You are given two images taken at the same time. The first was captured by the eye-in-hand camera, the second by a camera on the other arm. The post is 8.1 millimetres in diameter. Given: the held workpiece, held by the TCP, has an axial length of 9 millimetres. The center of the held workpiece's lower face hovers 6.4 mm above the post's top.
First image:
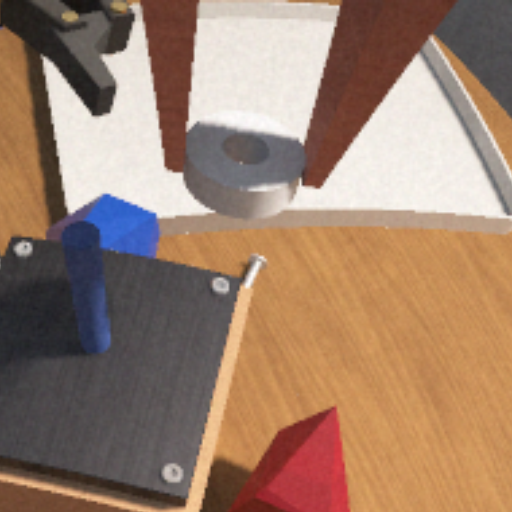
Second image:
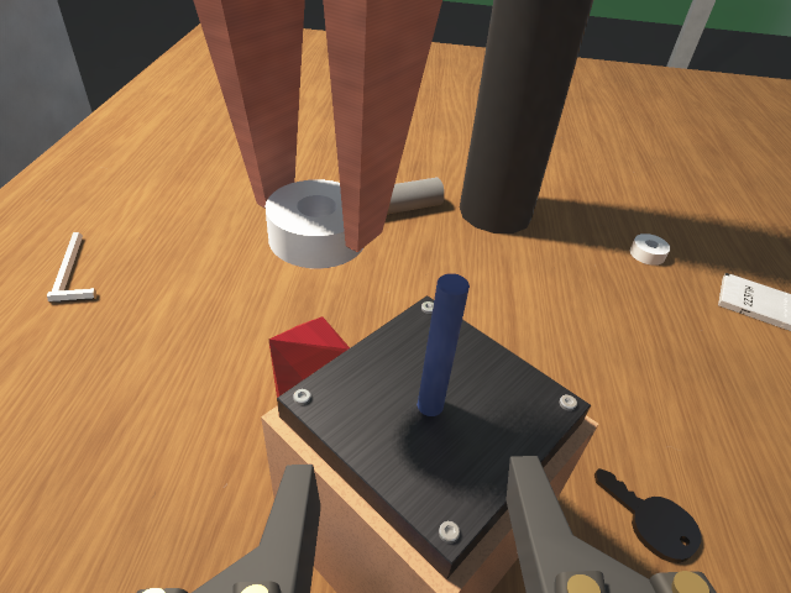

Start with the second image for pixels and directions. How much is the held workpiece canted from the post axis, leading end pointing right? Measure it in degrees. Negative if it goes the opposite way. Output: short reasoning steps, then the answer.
Leading end at (317, 238)
10 mm back along its center line: (316, 203)
If it were straight, that would be at (316, 203)
The difference has a component of 0.0 px left
At about 4.33 px/mm, that's 0.0 / 4.33 = 0.0 mm
Its back end leans asin(0.0 / 10) = 0° that way
Final answer: 0
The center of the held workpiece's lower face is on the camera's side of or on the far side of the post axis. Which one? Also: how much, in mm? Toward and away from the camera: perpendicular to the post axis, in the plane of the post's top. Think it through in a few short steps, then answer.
The second image: leading end at (317, 238), post at (453, 282)
The first image: leading end at (239, 178), post at (80, 234)
Let g be the gap along the axis, d the offset away from the second image's camera, and s the offset to the right in the second image
s ≈ -33.9 mm
In the second image it looks 4.5 mm out along the axis: 0.77 g + 0.63 d + 0.1 s = 4.5
In the first image it looks 9.1 mm out along the axis: 0.61 g - 0.75 d - 0.26 s = 9.1
Solving: g = 6.3 mm, d = 4.8 mm
Final answer: 4.8 mm to the far side
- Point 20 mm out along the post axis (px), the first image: (71, 172)
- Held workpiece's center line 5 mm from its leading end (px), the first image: (243, 162)
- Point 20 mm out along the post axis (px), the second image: (466, 214)
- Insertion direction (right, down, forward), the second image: [-0.07, 0.73, 0.68]
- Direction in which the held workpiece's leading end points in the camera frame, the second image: [-0.07, 0.73, 0.68]
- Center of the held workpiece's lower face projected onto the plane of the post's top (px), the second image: (318, 259)
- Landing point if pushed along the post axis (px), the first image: (236, 196)
